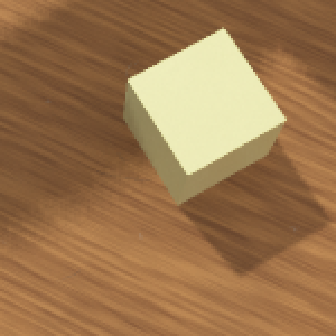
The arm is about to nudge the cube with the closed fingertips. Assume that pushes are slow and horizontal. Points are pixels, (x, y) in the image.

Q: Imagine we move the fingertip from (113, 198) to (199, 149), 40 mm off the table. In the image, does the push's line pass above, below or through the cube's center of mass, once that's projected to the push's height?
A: Below it

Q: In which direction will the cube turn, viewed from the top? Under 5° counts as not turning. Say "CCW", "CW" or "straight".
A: CCW
